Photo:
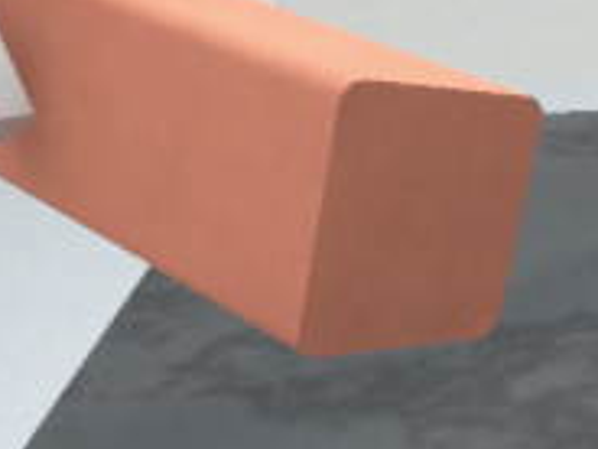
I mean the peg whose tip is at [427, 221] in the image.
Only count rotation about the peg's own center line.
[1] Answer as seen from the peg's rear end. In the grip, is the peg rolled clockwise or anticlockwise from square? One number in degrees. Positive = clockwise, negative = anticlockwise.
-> -13.2

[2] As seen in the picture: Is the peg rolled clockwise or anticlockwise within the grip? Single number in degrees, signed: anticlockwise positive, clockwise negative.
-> -13.2

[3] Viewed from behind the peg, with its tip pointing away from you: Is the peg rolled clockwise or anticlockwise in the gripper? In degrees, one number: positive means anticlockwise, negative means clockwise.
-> +13.2
